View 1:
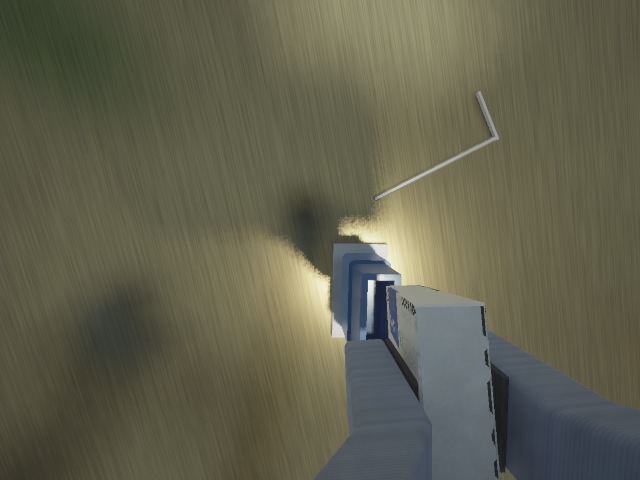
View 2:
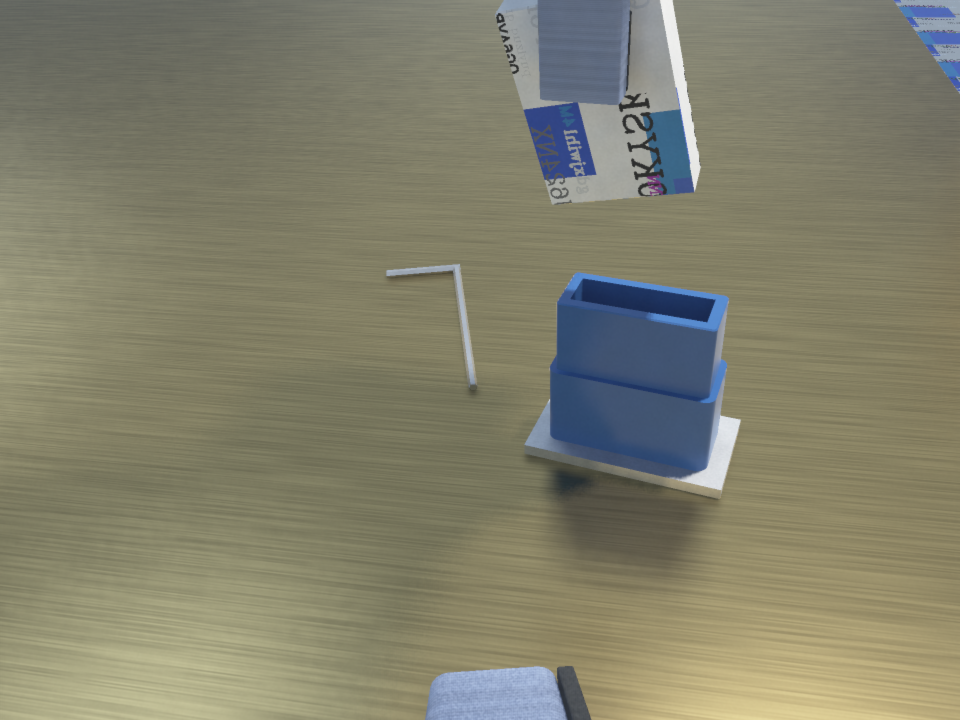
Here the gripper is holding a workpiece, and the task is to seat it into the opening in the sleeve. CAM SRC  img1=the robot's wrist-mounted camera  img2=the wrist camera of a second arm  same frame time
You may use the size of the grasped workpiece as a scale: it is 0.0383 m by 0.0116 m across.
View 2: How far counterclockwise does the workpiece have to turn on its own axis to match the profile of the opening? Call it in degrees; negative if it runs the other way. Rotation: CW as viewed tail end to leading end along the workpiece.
-3.4
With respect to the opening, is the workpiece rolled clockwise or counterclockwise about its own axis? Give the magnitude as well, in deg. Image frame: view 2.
Counterclockwise, 3.4°
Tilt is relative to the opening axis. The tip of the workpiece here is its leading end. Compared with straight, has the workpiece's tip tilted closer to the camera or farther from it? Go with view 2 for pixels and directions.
Farther from the camera.
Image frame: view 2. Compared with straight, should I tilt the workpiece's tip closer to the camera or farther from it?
Closer to the camera.
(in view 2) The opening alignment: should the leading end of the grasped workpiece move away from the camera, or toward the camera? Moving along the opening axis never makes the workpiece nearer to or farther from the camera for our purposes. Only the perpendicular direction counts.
Toward
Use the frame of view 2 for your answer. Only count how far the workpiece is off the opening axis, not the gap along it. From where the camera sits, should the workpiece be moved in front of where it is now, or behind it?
in front
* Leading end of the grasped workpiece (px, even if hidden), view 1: (405, 340)
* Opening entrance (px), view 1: (379, 321)
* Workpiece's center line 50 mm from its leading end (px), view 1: (450, 409)
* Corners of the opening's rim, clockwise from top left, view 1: (368, 280), (394, 280), (391, 360), (365, 361)
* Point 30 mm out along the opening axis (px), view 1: (401, 353)
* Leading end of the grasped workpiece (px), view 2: (625, 187)
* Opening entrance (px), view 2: (642, 299)
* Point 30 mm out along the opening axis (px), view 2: (648, 203)
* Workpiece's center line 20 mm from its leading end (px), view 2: (609, 120)
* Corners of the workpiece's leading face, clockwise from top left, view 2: (563, 182), (699, 168), (693, 192), (554, 204)
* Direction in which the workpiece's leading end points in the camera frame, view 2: [0.30, 0.72, 0.63]
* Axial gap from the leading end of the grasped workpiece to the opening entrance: 33.7 mm
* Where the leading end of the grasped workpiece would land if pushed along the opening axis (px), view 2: (619, 295)
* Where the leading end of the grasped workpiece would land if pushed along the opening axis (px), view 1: (380, 307)
